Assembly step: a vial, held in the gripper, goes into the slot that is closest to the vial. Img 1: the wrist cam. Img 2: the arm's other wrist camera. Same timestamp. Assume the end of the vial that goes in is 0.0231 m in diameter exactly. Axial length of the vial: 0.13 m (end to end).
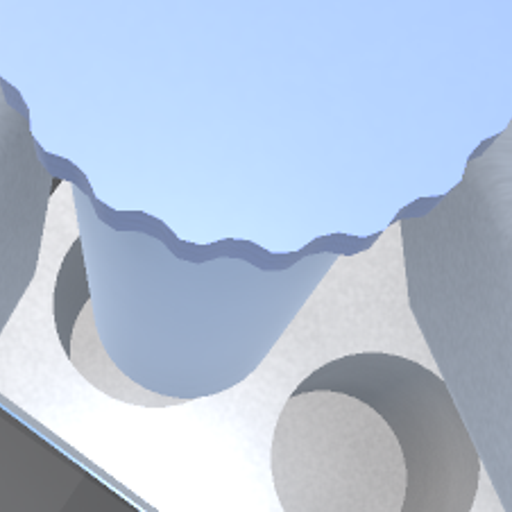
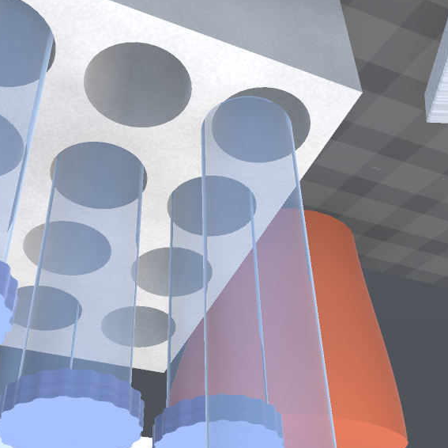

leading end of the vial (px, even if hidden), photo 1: [187, 302]
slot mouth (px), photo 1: [156, 301]
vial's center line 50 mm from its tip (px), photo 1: [203, 233]
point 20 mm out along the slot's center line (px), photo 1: [158, 278]
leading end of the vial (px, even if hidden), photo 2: [246, 129]
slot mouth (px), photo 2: [261, 126]
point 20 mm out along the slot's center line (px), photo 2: [266, 183]
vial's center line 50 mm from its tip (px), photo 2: [258, 288]
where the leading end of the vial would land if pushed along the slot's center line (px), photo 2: [246, 129]
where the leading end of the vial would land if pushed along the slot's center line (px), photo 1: [187, 302]
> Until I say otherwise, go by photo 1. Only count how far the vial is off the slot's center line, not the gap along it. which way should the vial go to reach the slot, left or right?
left
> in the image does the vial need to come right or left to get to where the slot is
left
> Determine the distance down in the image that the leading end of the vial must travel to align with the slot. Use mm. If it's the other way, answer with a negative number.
-0.1
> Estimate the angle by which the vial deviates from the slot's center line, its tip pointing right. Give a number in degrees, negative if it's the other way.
0
